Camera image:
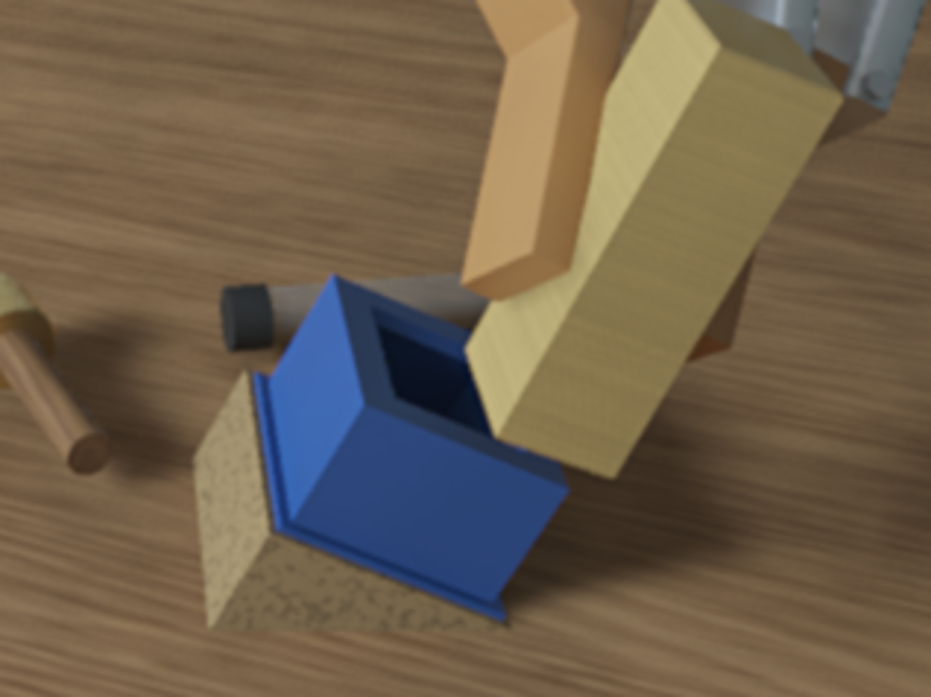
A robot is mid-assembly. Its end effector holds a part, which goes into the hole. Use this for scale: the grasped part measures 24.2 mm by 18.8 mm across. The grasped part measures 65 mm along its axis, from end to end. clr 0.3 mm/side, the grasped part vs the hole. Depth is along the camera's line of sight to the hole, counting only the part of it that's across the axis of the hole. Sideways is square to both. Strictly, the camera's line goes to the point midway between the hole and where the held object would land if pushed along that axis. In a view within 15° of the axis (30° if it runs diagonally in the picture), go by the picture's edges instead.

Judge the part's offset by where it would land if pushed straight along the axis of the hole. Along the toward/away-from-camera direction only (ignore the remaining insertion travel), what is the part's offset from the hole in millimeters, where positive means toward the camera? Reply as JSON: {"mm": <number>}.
{"mm": 17.4}
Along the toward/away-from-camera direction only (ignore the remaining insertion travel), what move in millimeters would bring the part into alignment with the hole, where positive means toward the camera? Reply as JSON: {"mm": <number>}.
{"mm": -17.4}
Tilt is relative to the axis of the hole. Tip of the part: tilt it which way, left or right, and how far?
3.0° to the left
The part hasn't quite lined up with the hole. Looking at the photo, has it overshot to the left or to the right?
It has overshot to the right.
